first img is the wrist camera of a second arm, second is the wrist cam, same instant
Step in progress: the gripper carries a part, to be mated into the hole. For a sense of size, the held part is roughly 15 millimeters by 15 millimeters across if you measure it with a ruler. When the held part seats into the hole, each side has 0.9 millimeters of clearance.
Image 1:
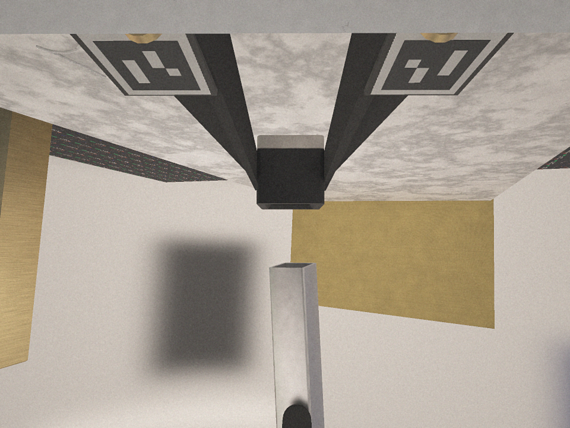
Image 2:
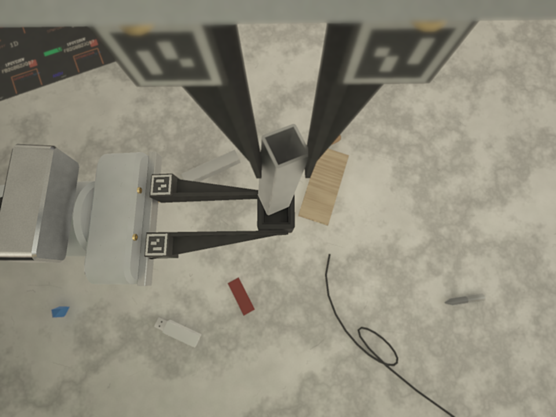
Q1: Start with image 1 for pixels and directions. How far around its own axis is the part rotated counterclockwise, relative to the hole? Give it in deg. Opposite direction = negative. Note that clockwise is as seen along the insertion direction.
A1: 25

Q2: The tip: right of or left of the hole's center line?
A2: Right

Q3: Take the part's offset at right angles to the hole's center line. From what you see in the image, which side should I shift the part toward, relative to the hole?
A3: The left

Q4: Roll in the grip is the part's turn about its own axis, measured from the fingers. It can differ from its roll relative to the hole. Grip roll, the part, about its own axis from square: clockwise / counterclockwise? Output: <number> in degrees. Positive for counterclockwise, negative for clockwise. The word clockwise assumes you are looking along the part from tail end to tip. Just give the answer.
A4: 25

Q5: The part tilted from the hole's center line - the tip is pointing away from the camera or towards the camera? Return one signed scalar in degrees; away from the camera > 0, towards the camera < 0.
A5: -3

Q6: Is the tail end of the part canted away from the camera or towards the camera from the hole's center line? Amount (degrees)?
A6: Away, 3 deg

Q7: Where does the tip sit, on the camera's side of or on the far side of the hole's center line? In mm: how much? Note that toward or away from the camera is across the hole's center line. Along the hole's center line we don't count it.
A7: Camera's side, 1.8 mm

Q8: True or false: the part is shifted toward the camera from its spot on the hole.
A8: True
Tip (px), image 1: (293, 265)
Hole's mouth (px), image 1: (290, 206)
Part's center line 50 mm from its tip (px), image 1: (299, 391)
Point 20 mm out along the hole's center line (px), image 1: (290, 255)
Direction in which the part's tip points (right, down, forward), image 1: [-0.05, -1.00, 0.03]
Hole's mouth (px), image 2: (276, 209)
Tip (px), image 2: (273, 200)
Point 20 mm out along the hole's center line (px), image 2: (276, 203)
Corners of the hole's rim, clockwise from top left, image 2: (263, 198), (288, 198), (288, 222), (263, 222)
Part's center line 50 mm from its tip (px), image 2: (280, 168)
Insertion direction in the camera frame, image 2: [-0.03, 0.22, 0.97]
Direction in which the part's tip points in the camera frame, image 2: [-0.09, 0.27, 0.96]
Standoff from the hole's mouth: 23.8 mm
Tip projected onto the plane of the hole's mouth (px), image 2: (273, 208)
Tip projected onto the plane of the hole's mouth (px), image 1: (293, 206)

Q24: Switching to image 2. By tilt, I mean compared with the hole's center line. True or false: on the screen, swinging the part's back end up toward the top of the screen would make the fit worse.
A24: True
